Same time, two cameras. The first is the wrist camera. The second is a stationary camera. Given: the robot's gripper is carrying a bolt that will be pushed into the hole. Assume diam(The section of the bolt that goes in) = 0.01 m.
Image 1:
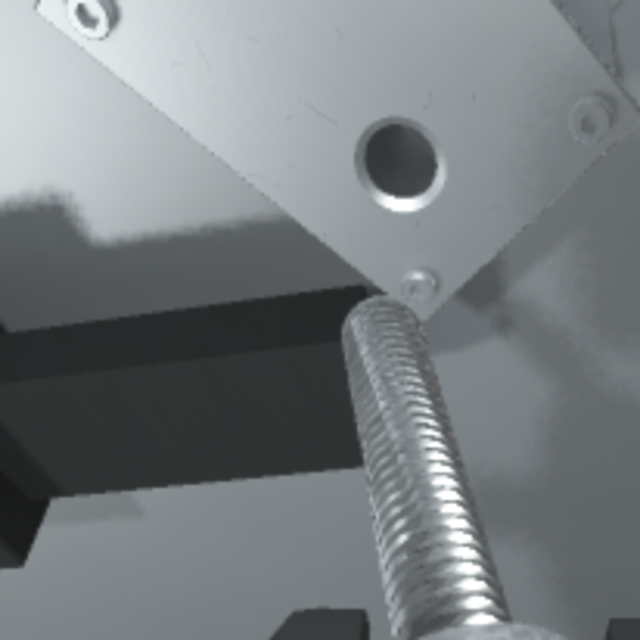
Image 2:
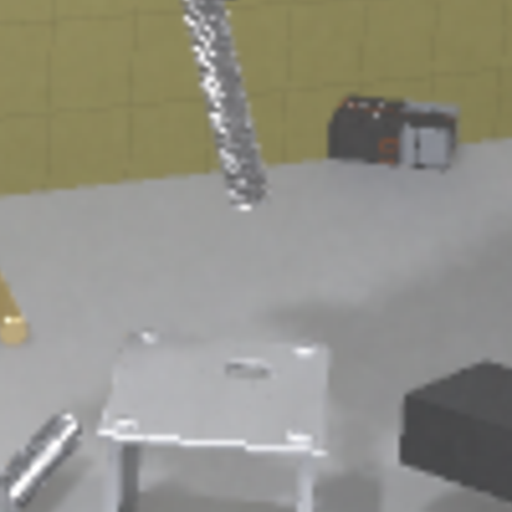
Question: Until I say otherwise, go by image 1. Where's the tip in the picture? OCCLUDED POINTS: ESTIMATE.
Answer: (382, 334)
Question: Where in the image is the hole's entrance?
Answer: (400, 166)
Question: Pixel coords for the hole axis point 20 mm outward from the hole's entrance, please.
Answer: (387, 246)
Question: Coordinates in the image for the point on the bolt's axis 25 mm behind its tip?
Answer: (410, 453)
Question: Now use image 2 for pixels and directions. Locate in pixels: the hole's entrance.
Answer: (247, 369)
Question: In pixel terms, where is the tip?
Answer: (250, 203)
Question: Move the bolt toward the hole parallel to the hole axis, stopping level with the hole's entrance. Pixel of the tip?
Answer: (240, 368)
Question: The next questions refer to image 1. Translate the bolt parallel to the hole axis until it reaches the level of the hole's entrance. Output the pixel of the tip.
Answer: (408, 160)
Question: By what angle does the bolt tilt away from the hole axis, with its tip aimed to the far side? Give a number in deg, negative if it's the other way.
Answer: +13
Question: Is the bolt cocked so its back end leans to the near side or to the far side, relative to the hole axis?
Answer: Near side
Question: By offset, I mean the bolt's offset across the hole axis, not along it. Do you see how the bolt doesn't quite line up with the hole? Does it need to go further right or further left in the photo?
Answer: It needs to go further left.
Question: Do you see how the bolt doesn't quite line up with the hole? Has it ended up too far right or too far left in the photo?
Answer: It's ended up too far right.
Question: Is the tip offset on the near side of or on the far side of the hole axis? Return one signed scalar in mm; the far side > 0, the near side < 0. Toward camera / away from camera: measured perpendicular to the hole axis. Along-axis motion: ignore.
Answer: -1.1
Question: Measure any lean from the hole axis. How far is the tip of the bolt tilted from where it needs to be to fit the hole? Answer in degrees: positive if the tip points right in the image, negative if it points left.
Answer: -10°
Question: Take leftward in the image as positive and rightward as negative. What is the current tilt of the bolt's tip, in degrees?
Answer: 10°
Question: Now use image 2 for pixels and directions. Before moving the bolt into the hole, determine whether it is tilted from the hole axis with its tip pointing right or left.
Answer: Right
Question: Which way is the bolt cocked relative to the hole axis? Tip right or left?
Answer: Right
